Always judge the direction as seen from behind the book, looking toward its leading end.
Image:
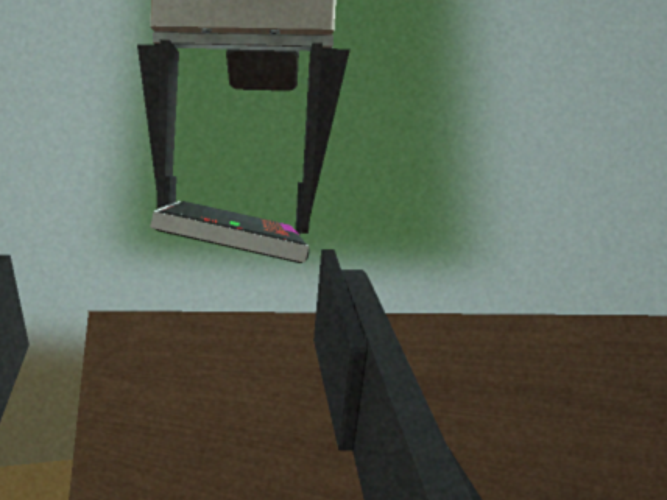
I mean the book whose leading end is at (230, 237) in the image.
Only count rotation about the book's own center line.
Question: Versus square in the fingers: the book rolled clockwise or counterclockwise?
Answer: Counterclockwise
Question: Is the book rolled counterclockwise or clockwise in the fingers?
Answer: Counterclockwise
